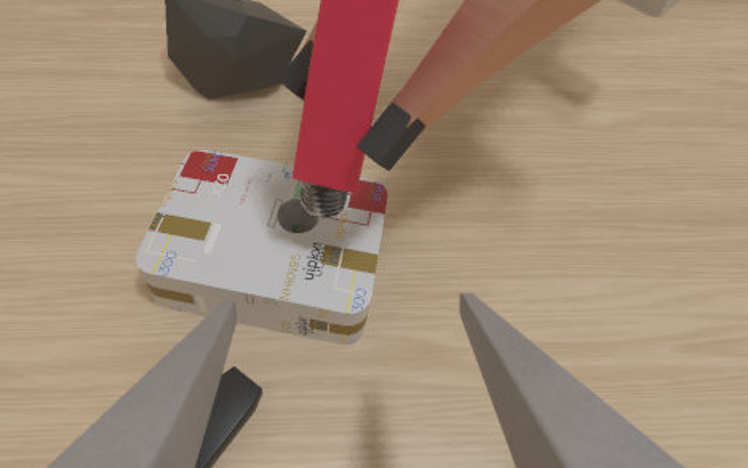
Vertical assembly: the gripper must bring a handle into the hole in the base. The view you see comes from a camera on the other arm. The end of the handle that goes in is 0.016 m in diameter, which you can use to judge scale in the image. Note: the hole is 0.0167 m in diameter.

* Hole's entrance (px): (298, 215)
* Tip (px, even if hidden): (322, 201)
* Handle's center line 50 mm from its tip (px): (344, 86)
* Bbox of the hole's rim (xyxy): [277, 198, 319, 233]
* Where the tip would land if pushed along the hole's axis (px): (320, 240)
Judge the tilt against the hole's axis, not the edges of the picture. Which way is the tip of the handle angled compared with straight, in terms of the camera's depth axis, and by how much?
Toward the camera, 4°
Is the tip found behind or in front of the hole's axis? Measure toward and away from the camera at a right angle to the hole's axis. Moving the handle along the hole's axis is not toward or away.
In front
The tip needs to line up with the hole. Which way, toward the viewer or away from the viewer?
Away
